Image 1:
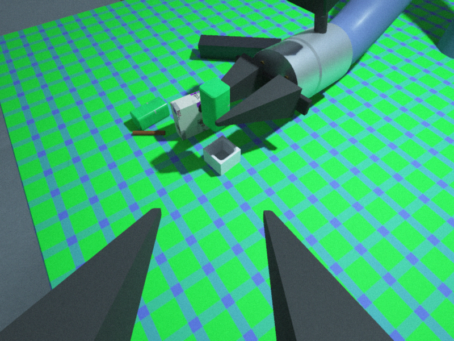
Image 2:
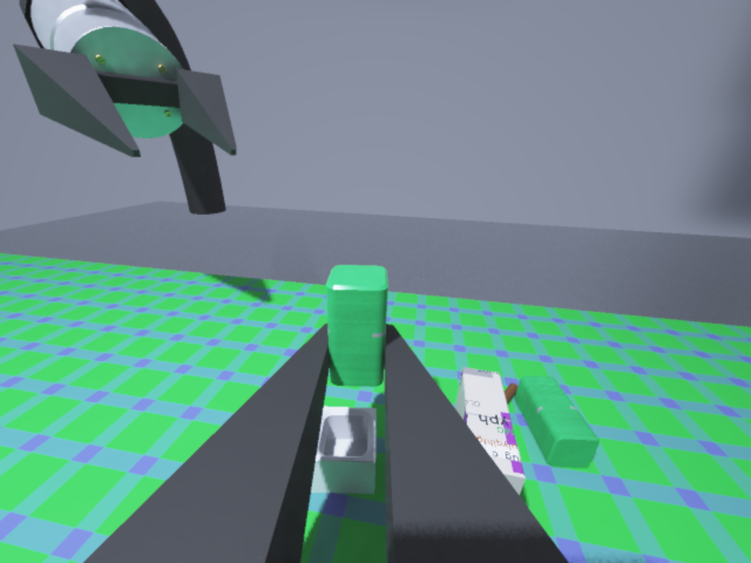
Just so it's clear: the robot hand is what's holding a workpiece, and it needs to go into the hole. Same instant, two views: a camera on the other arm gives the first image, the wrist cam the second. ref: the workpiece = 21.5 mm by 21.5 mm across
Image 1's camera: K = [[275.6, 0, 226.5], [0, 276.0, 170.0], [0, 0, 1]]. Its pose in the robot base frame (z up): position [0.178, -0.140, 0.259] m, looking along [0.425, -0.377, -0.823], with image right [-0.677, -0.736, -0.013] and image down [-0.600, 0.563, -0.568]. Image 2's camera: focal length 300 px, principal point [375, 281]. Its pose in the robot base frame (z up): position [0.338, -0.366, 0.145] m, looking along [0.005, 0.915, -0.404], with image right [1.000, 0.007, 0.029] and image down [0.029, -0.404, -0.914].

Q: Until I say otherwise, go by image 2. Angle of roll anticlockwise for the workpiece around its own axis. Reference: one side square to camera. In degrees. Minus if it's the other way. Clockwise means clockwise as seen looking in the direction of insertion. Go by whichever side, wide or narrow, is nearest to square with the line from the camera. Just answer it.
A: -3
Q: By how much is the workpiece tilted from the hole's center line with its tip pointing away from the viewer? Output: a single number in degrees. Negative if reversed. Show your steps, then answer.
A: Tip at [357, 369]
30 mm back along its center line: [358, 307]
If it were straight, that would be at [358, 307]
The difference has a component of 0.0 px toward the viewer
At about 1.26 px/mm, that's 0.0 / 1.26 = 0.0 mm
Its back end leans asin(0.0 / 30) = 0° that way
=> 0
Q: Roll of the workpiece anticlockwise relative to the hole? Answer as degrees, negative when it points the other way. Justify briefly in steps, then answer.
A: Across its tip, its midline runs from [334, 369] to [380, 370]
Matched to the hole, that would run from [334, 369] to [380, 370]
So it's rolled about 0°
=> 0
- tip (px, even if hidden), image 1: [216, 122]
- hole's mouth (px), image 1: [221, 149]
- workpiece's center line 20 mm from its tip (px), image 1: [215, 107]
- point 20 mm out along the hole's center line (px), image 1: [221, 136]
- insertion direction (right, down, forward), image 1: [0.01, 0.57, 0.82]
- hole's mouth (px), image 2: [344, 431]
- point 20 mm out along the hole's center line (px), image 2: [344, 399]
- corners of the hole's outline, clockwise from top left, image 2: [325, 411], [368, 413], [367, 453], [316, 452]
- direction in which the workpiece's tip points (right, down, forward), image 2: [-0.03, 0.91, 0.40]
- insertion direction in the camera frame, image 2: [-0.03, 0.91, 0.40]
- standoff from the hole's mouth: 36.9 mm
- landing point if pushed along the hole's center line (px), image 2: [357, 431]
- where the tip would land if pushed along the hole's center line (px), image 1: [217, 145]
